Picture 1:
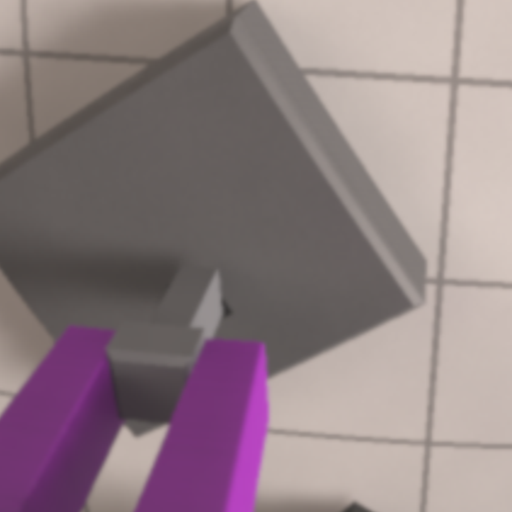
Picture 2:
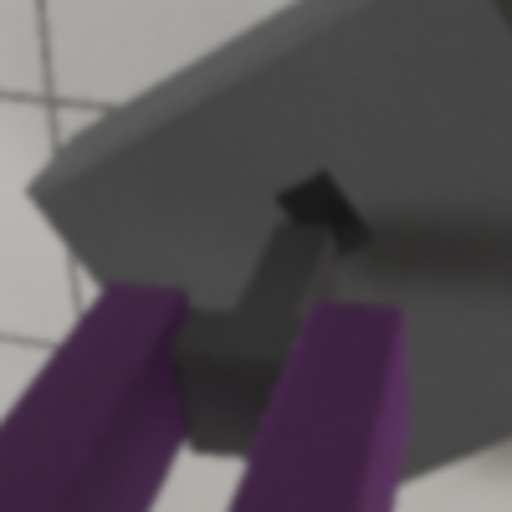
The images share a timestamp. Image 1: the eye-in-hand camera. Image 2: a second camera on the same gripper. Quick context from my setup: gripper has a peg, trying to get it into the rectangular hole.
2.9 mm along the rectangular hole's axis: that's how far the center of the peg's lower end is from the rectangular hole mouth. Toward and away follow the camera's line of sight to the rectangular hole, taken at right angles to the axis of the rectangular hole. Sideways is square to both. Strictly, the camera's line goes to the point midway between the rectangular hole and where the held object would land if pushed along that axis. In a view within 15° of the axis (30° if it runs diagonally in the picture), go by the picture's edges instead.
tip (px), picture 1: (201, 290)
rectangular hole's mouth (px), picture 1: (199, 299)
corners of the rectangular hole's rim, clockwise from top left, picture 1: (165, 285), (199, 267), (233, 313), (199, 330)
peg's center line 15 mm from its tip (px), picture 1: (176, 343)
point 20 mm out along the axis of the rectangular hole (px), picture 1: (165, 370)
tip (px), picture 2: (308, 259)
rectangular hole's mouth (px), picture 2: (325, 218)
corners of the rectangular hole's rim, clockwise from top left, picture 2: (273, 196), (325, 168), (377, 239), (325, 265)
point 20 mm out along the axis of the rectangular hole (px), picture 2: (276, 324)
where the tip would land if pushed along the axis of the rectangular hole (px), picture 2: (315, 245)
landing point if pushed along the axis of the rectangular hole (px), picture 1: (206, 281)
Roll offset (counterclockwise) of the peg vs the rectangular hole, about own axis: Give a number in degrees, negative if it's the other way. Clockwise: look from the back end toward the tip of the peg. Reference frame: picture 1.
-32
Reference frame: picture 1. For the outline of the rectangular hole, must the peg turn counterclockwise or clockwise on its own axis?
counterclockwise
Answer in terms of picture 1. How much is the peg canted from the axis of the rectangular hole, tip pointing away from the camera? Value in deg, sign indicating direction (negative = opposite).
0
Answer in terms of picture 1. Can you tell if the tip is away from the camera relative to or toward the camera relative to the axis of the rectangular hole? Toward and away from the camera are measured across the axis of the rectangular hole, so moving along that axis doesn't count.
toward
